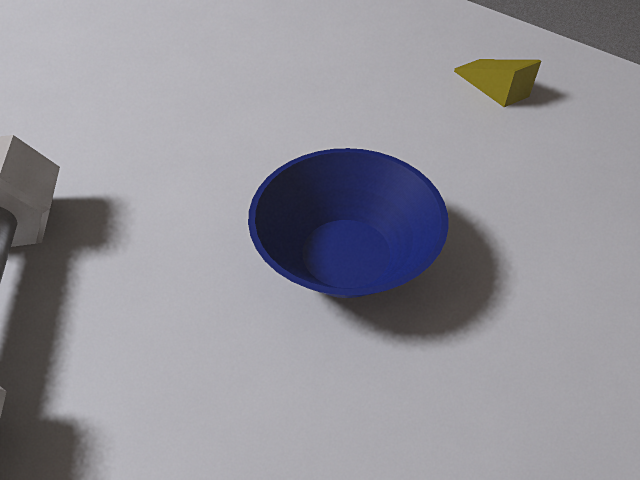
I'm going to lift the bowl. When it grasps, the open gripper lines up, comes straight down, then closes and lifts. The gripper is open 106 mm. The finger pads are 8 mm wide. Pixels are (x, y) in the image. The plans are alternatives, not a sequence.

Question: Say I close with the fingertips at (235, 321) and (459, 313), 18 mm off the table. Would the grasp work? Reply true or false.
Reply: false

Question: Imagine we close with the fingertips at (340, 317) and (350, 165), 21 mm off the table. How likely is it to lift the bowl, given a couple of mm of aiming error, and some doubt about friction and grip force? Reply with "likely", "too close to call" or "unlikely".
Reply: likely

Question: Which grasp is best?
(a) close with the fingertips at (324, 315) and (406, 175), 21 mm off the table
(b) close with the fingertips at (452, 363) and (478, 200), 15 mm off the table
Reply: (a)

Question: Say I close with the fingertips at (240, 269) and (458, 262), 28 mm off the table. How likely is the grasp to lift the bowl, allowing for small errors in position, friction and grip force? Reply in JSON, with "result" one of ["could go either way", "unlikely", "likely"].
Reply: {"result": "could go either way"}

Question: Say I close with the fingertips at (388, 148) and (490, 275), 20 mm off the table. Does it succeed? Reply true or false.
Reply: false

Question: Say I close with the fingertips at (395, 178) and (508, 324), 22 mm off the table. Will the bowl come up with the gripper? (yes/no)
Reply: no

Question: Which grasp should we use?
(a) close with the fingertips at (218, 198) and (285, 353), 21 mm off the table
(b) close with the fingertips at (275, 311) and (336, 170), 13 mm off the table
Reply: (b)

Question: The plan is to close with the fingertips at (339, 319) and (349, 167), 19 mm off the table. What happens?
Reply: It's held firmly, and lifts cleanly.

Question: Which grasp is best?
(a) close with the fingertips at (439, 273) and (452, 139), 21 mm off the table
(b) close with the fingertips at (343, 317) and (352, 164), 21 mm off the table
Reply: (b)

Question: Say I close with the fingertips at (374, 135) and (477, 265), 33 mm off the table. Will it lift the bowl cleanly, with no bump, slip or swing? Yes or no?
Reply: No
